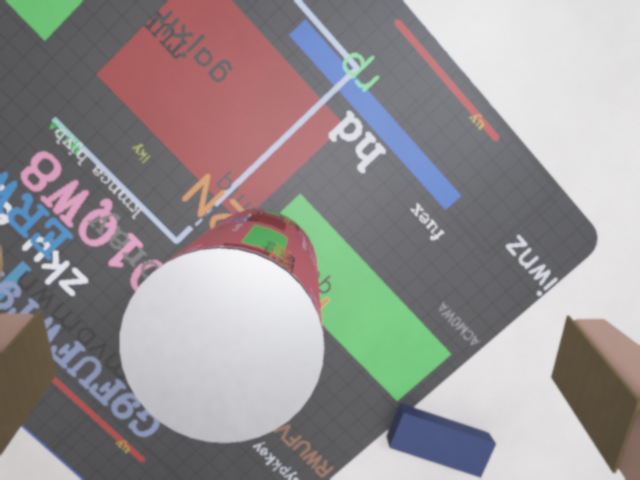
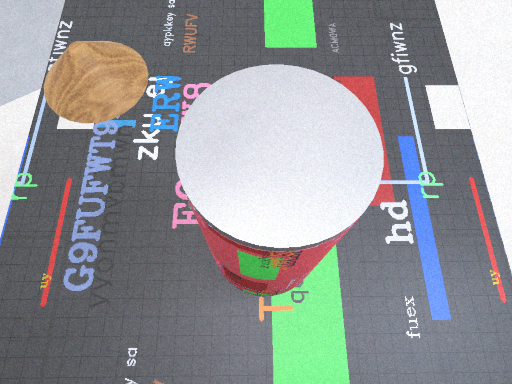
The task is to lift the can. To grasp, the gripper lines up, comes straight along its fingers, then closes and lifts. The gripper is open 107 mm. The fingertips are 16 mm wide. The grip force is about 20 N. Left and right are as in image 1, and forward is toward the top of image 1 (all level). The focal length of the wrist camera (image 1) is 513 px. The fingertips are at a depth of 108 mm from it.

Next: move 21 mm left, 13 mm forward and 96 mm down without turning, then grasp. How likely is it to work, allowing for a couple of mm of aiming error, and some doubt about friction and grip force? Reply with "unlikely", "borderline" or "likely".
borderline

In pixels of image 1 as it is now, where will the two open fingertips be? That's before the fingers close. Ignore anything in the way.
(115, 221) and (390, 225)

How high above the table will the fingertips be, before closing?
82 mm

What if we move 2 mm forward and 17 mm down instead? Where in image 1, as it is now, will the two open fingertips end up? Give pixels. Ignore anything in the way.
(84, 309) and (525, 313)

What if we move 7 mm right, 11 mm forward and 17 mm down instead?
(113, 274) and (557, 279)
